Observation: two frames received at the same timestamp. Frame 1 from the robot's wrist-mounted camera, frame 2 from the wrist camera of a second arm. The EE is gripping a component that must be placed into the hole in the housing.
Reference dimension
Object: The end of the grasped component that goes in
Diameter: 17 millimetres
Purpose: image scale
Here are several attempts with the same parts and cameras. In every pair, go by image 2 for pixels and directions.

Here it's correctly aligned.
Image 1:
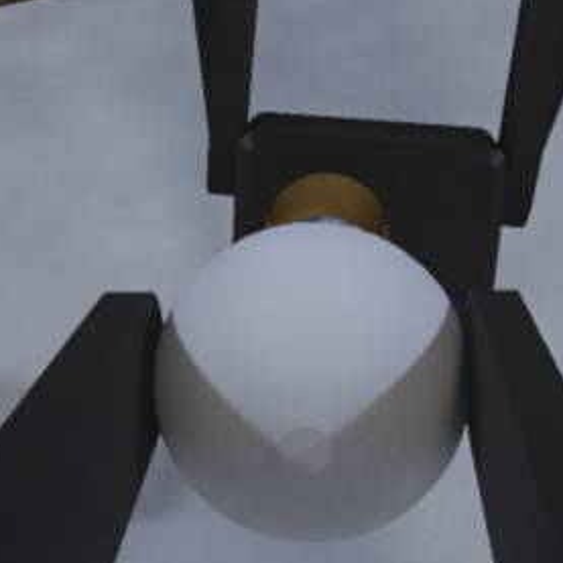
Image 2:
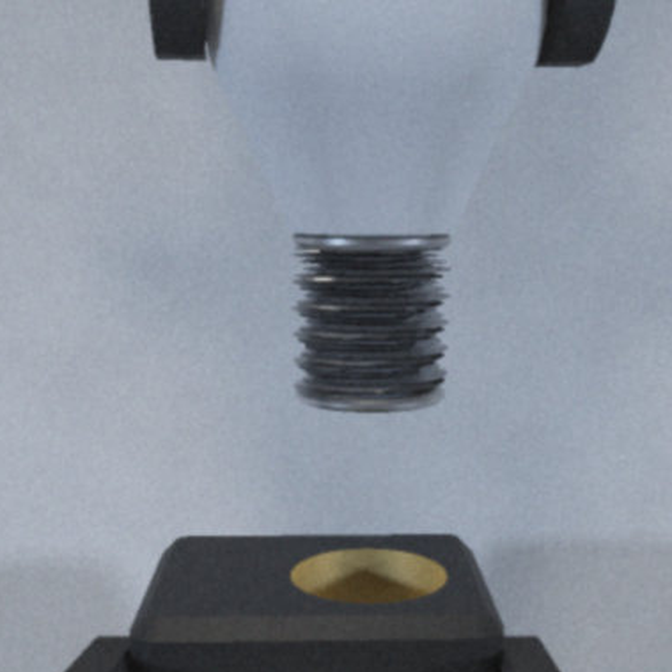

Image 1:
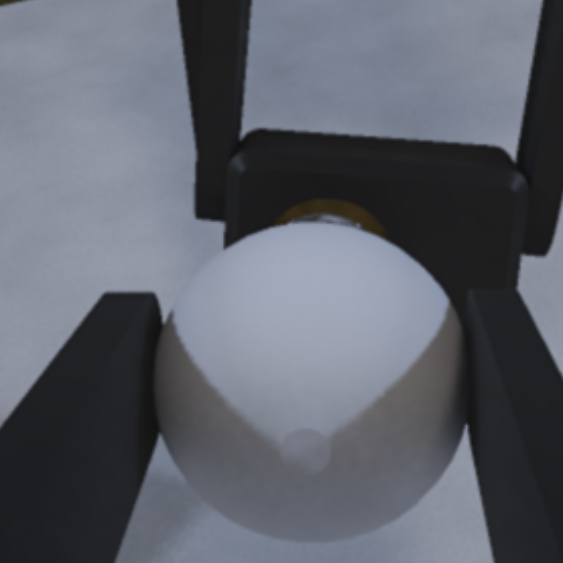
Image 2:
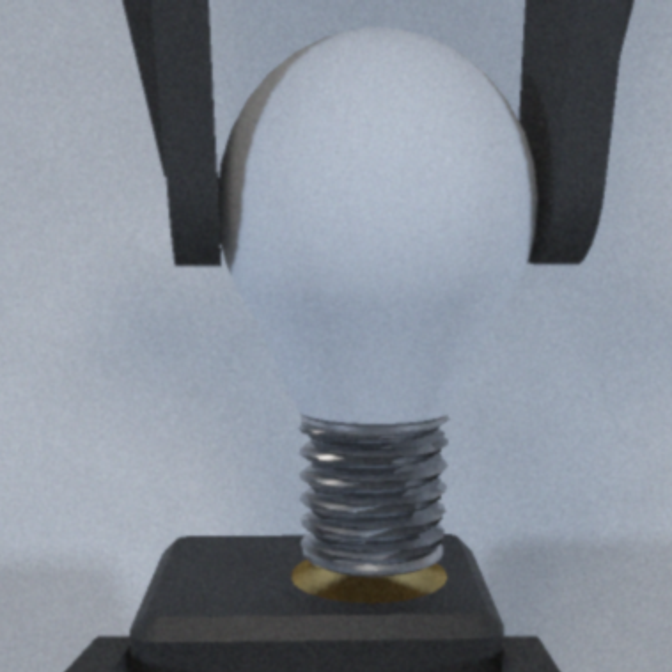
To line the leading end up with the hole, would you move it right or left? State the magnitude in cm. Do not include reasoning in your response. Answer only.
0.0 cm
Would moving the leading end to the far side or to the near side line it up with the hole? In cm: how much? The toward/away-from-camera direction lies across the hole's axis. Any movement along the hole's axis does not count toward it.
0.0 cm
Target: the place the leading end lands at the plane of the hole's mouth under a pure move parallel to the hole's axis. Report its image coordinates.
x=372, y=573

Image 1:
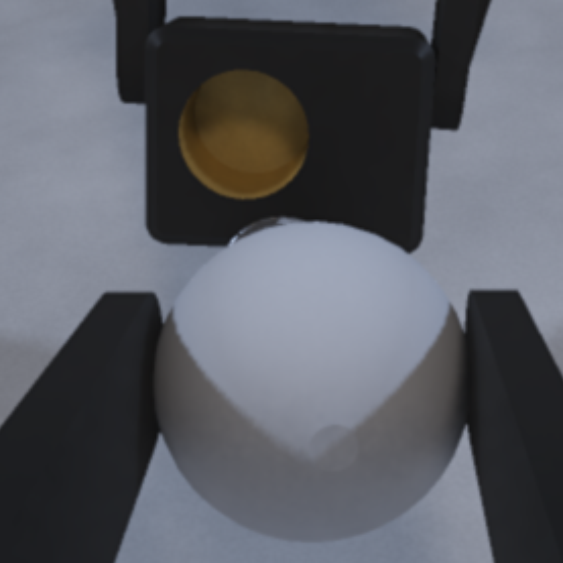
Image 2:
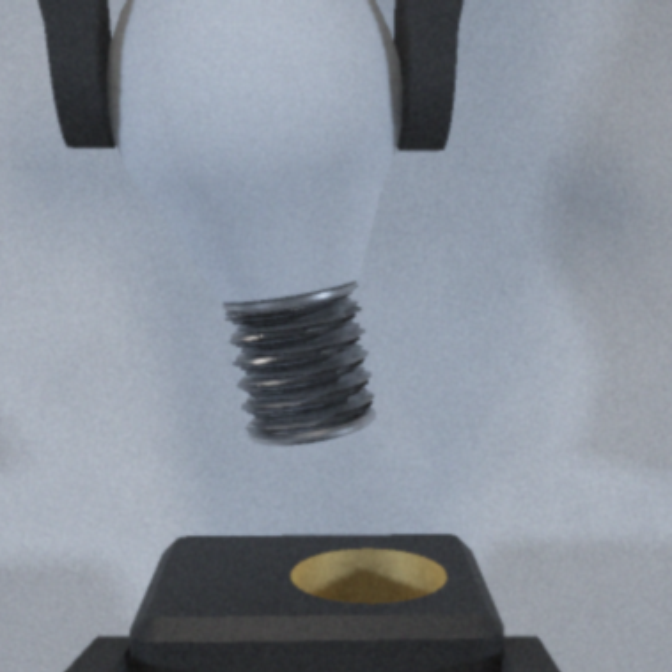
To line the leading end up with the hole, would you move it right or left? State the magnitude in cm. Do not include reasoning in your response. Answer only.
0.7 cm right
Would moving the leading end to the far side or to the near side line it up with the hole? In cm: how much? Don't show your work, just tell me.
1.6 cm to the near side
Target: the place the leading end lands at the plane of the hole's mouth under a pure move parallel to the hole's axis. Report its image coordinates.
x=314, y=532
